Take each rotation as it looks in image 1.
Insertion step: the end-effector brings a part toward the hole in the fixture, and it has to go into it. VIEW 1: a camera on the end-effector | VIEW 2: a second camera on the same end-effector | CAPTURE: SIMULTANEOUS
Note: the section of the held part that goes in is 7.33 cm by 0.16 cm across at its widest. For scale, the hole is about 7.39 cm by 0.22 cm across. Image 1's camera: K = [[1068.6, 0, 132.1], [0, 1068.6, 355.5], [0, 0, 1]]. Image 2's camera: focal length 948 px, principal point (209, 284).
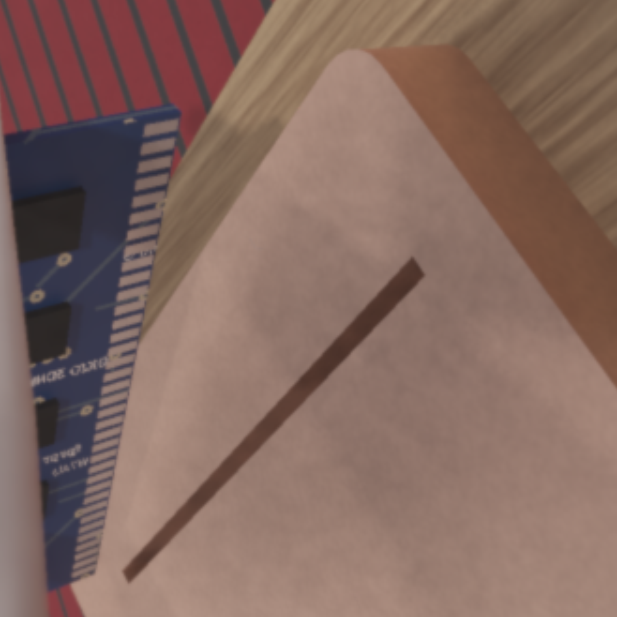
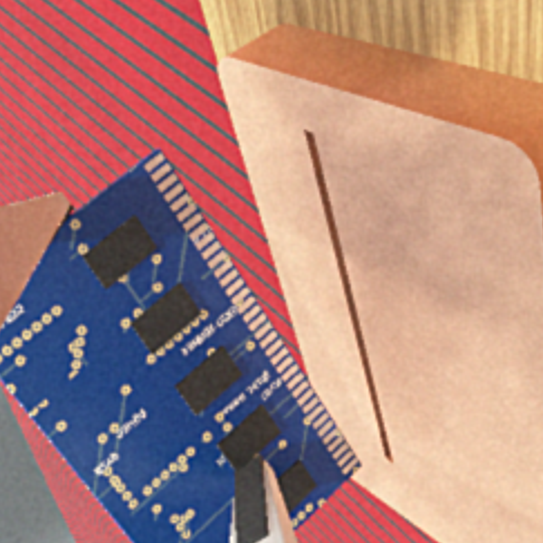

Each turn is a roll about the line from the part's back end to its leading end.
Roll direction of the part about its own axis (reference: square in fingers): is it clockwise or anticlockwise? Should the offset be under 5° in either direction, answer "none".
Clockwise
